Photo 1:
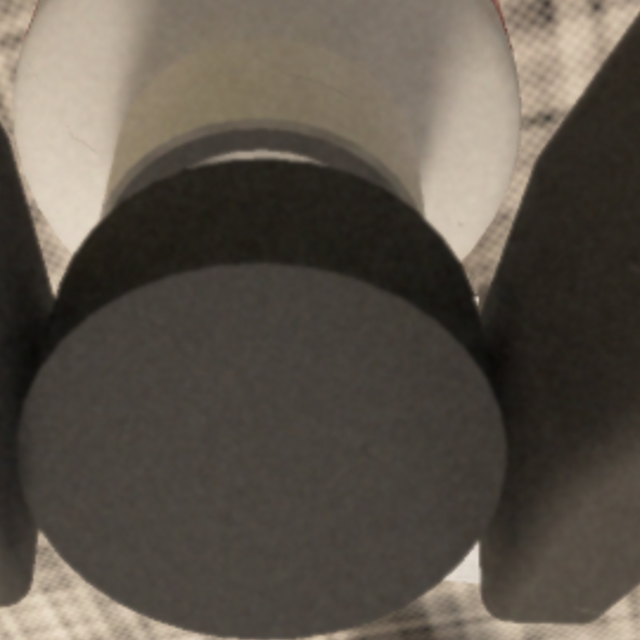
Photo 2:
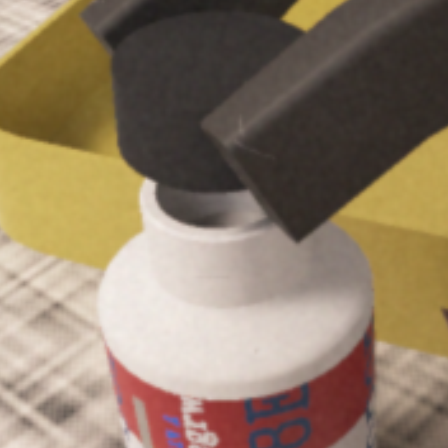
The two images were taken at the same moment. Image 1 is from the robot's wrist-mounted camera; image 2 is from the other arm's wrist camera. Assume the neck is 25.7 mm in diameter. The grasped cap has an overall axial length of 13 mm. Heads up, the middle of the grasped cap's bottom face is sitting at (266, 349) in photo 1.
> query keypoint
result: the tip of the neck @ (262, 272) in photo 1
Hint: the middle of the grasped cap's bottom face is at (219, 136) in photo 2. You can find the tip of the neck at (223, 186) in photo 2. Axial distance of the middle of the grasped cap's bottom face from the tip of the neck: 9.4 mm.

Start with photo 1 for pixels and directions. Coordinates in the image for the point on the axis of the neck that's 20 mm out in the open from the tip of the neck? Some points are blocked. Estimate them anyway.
(254, 452)
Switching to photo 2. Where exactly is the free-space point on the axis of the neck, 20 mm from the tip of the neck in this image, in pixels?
(210, 74)
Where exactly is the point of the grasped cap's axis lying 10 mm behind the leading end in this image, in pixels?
(217, 77)
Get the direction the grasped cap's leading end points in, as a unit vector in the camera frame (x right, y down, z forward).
[0.05, 0.86, 0.50]
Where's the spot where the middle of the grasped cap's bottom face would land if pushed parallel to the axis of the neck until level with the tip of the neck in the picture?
(225, 188)
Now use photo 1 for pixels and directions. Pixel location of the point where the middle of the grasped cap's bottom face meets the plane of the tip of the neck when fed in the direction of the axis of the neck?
(269, 272)
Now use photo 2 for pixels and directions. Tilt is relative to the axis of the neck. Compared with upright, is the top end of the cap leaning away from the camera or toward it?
away
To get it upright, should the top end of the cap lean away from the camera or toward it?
toward
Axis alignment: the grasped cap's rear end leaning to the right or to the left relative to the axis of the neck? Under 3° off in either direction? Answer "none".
right
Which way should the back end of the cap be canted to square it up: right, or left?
It should be canted left.
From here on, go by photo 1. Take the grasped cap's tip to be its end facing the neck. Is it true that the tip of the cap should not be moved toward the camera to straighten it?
No
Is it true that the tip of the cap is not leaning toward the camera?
Yes
